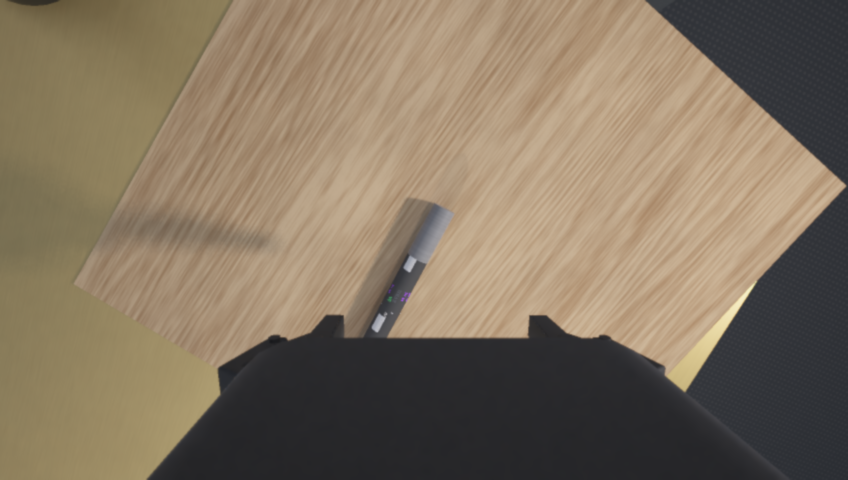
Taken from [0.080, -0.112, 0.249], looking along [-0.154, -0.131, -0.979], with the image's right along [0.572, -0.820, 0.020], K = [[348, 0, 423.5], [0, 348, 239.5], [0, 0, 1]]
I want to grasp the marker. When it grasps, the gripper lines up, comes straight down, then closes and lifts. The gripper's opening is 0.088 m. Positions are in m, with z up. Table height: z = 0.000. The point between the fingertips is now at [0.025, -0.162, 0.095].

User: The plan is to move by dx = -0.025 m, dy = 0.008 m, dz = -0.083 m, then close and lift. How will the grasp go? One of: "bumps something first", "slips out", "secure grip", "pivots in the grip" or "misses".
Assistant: slips out

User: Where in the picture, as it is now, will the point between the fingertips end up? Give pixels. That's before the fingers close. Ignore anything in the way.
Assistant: [401, 294]
